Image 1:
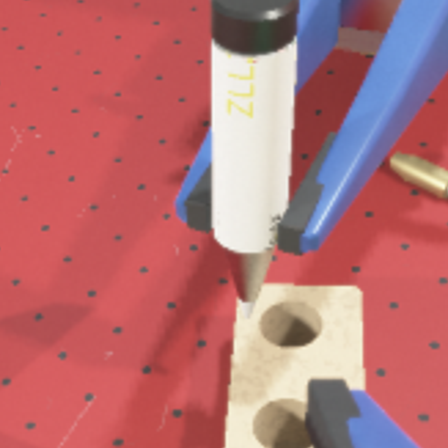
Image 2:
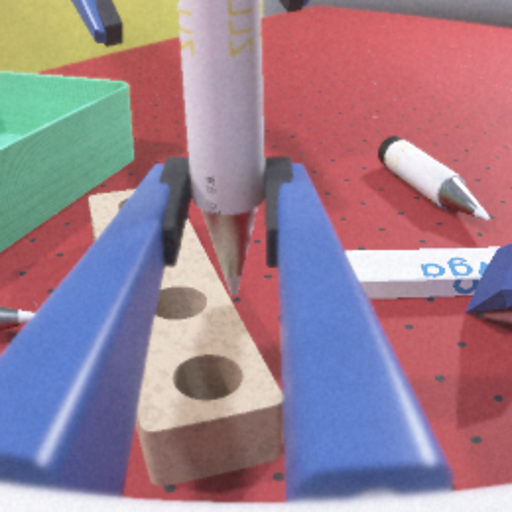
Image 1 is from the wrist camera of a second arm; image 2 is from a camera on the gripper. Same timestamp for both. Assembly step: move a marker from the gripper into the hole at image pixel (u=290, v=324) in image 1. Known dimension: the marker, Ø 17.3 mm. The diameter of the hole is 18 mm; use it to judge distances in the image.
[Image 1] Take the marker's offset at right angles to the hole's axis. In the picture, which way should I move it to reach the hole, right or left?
right
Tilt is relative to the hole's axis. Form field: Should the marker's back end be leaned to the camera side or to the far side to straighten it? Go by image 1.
The back end should be leaned 3° to the camera side.
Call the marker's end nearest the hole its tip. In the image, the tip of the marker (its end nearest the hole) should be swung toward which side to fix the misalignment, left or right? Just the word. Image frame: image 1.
right
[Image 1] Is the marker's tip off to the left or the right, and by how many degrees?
The left, 2°
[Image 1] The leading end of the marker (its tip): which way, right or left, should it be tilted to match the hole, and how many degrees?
Right, 2°
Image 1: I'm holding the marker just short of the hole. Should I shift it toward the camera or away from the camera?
I should shift it away from the camera.
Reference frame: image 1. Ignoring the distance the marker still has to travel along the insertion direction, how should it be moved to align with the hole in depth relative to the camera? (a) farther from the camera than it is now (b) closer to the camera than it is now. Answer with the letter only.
a
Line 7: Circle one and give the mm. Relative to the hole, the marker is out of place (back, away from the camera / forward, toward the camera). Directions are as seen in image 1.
Forward, toward the camera, 11 mm
